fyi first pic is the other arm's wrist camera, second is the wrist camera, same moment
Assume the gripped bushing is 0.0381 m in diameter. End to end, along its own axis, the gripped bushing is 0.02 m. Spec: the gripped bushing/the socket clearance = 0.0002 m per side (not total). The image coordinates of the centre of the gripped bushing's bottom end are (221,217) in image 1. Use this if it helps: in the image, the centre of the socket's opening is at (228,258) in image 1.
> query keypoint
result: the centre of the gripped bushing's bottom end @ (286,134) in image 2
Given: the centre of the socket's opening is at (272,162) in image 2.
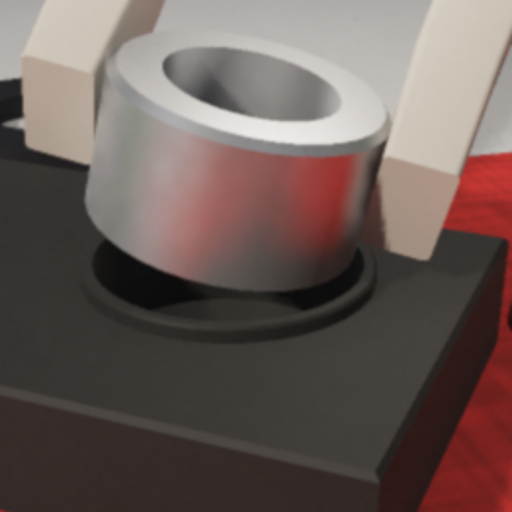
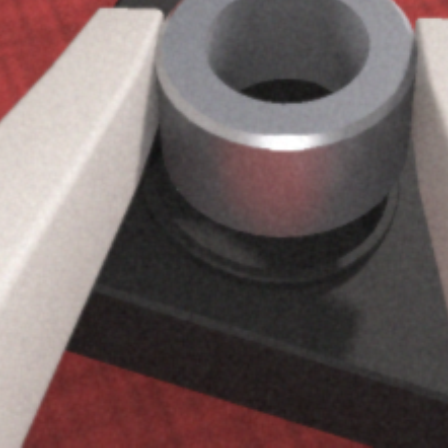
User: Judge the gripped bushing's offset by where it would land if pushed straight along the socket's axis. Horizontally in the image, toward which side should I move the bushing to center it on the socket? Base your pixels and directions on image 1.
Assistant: The right.
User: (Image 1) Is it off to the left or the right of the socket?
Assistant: left
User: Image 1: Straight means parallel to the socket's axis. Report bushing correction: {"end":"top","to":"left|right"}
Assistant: {"end":"top","to":"left"}
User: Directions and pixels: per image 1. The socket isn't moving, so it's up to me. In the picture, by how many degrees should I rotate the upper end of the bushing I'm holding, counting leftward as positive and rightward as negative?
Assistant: 12°
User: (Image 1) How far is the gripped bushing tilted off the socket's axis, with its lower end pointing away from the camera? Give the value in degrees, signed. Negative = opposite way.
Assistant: +4
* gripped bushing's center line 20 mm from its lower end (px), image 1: (252,83)
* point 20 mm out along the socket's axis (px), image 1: (228,122)
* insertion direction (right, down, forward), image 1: [0.00, 0.88, 0.47]
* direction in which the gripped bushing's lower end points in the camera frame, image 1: [-0.20, 0.82, 0.53]
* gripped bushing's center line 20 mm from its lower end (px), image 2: (287,42)
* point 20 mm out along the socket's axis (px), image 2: (301,80)
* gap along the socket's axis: 6 mm
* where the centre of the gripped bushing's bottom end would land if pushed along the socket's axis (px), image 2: (277,160)
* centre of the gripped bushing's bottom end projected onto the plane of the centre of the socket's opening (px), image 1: (221,260)
